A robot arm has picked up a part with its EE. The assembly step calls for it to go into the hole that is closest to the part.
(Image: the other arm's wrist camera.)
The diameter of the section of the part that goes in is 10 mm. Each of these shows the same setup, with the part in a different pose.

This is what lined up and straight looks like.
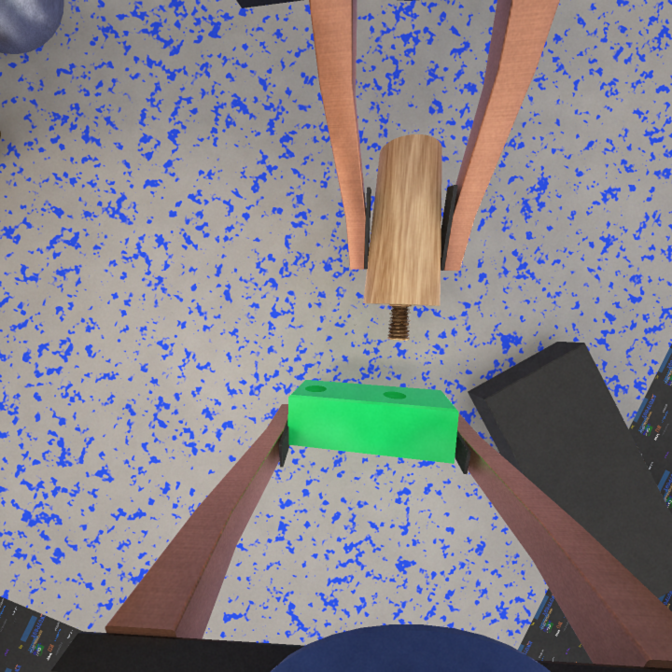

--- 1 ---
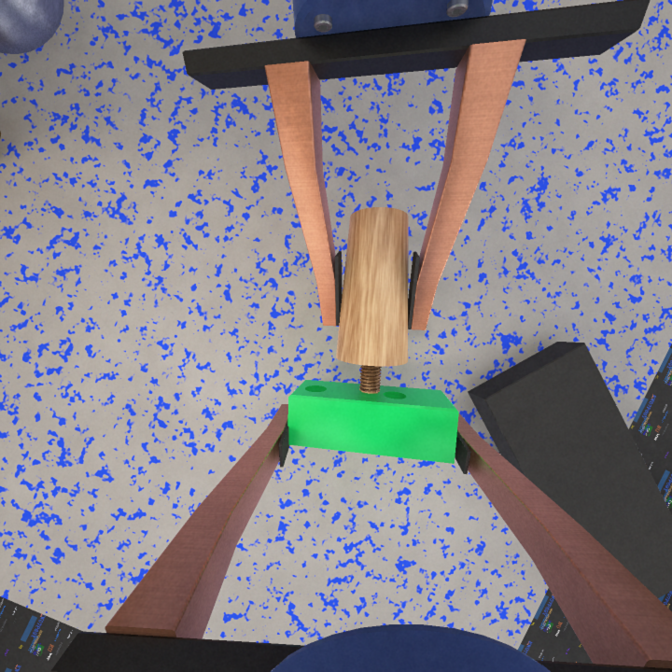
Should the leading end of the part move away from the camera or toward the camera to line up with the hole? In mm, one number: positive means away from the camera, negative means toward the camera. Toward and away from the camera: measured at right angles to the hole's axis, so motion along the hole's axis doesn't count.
-0.7

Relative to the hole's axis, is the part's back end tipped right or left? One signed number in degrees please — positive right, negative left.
0

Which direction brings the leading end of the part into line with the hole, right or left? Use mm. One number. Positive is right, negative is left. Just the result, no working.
11.6

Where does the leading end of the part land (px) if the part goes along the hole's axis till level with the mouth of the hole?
(369,392)

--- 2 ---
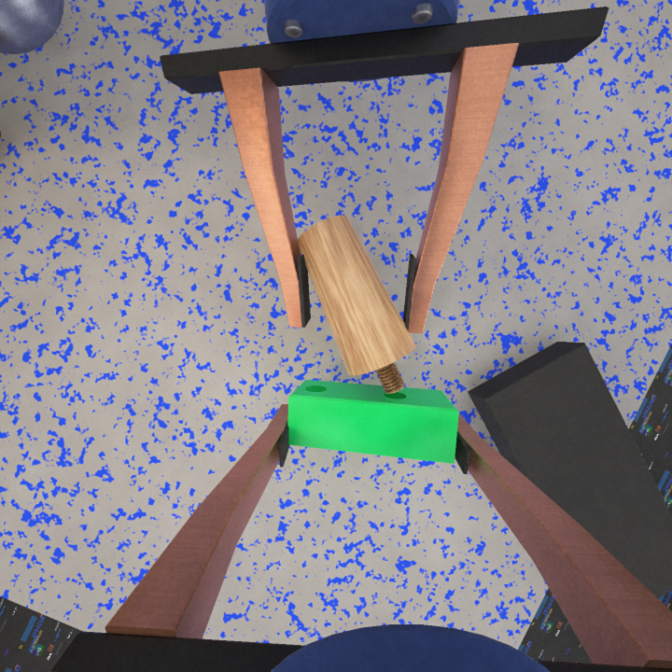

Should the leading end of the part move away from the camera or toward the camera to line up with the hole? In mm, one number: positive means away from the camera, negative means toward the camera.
-0.1

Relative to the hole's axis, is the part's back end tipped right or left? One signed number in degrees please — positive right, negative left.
-27

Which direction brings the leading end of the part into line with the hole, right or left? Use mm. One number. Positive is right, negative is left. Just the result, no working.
-0.1

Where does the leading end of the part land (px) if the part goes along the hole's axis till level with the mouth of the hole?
(394,395)

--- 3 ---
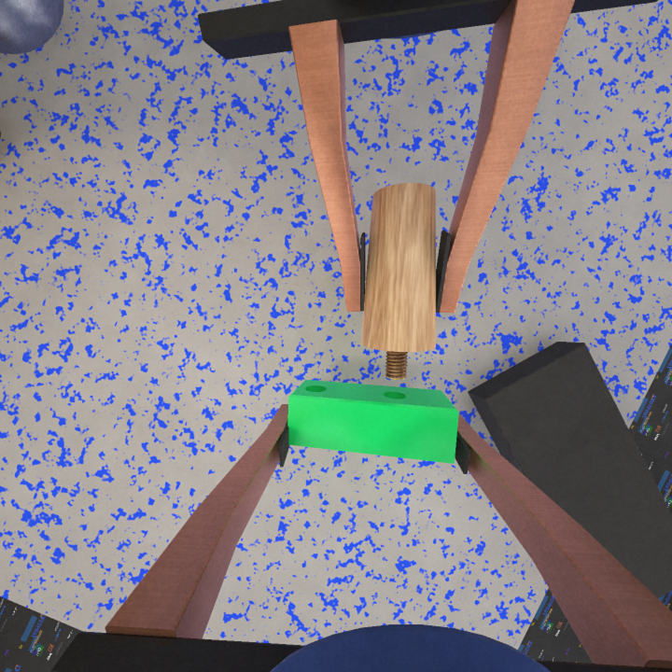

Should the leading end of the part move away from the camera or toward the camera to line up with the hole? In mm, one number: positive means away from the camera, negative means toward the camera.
-1.4

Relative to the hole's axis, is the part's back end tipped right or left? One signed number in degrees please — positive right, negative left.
-1

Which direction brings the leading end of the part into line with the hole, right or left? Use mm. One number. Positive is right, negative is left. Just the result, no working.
0.0

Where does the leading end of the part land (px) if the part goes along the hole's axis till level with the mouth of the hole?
(394,394)

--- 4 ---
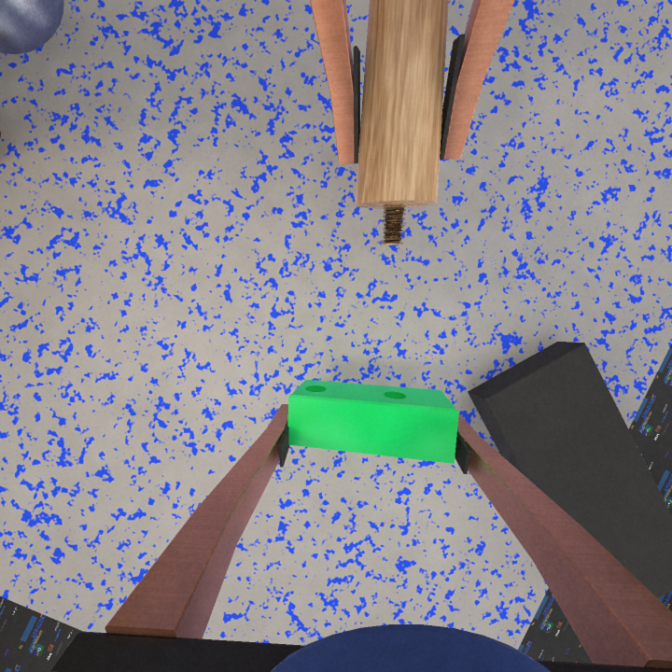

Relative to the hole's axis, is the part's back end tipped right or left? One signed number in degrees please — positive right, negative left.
1

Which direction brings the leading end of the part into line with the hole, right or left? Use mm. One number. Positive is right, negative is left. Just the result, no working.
5.1

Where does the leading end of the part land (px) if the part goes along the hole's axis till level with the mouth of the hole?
(383,394)

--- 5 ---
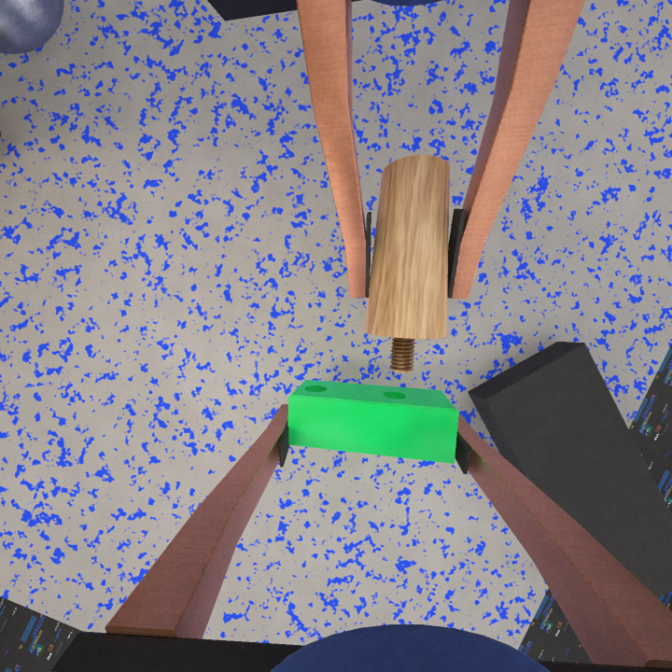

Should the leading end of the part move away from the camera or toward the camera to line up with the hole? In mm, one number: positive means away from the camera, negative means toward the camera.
8.3

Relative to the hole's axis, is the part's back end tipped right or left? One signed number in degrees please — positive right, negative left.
0

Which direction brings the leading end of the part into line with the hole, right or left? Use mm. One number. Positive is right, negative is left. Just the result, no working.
-2.2

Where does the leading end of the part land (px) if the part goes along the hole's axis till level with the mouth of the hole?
(399,401)

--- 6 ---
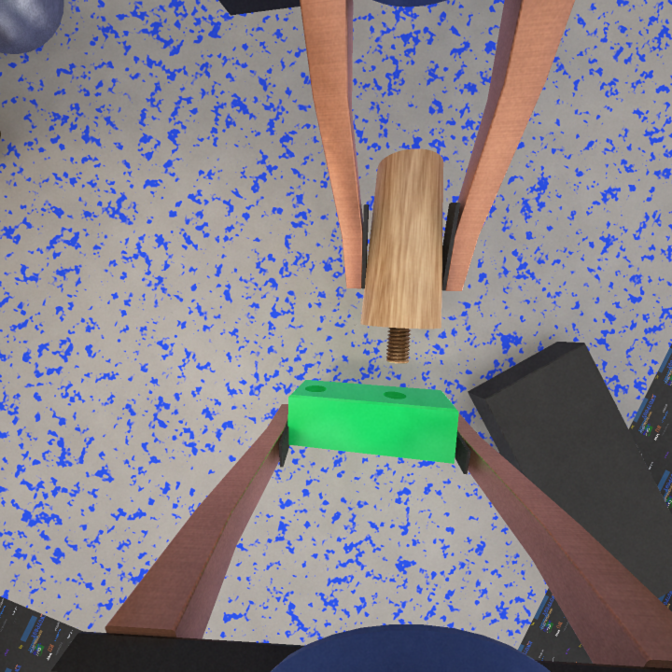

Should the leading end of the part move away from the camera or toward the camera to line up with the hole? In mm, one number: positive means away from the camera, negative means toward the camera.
6.9

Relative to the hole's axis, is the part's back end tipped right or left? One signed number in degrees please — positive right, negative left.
0

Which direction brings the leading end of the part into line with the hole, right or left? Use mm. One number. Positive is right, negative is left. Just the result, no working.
-0.2

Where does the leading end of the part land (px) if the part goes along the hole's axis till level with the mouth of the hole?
(394,400)

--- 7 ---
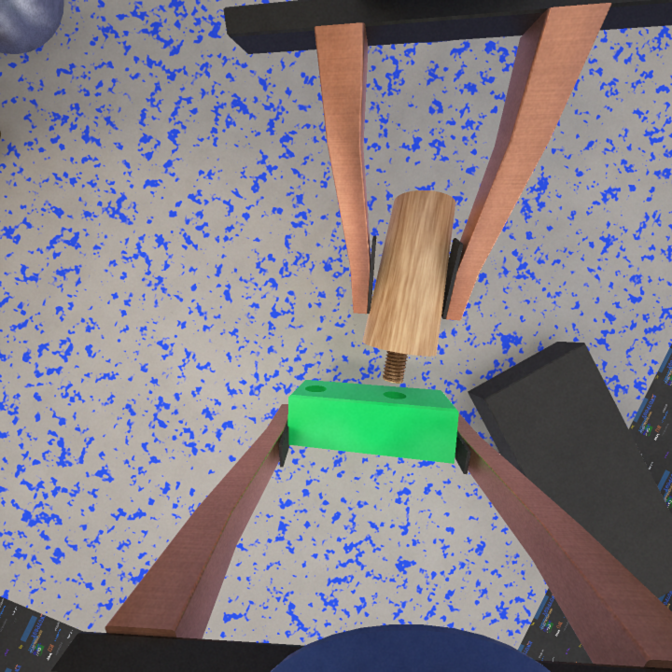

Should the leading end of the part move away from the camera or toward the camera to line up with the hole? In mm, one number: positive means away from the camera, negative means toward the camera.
-0.5

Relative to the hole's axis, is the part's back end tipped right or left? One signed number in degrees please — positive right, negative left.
6

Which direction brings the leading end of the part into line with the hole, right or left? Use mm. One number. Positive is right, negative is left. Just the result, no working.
1.4

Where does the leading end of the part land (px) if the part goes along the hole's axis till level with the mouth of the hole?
(391,394)
